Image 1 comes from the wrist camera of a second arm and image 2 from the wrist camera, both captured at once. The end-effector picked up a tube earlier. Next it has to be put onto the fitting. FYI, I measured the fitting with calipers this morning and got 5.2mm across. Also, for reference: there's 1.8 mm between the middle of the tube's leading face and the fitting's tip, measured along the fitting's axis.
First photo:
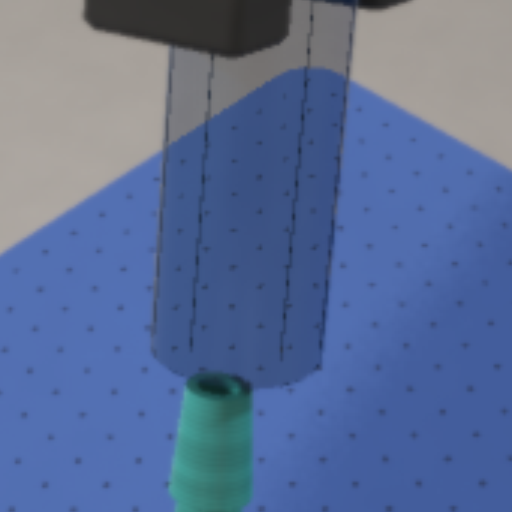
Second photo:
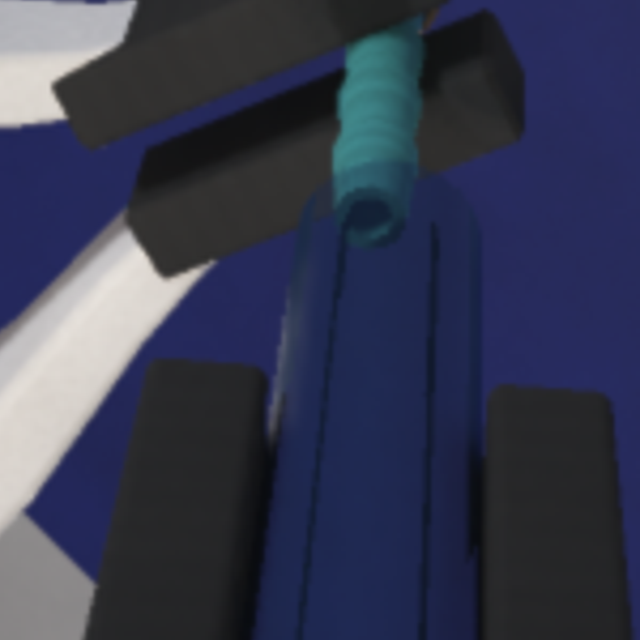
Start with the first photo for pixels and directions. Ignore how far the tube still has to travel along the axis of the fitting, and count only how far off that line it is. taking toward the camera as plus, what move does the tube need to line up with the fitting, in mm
+0.8 mm

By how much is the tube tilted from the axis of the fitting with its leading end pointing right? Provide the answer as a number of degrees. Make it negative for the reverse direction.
0

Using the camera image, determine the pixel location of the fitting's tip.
(218, 386)

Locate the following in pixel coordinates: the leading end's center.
(235, 354)

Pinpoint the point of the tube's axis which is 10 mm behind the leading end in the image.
(248, 198)

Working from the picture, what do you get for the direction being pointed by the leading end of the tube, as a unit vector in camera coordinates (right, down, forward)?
[-0.06, 0.95, 0.31]

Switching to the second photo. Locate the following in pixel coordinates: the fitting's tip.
(370, 217)

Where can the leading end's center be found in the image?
(389, 240)

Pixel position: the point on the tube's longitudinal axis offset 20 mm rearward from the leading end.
(374, 448)

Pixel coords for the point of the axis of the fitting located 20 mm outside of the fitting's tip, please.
(353, 419)

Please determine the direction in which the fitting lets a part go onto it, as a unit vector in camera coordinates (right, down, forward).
[0.10, -0.32, 0.94]

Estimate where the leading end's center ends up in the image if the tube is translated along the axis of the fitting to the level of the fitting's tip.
(390, 224)

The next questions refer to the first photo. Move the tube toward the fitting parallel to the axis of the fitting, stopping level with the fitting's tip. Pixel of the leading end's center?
(233, 381)
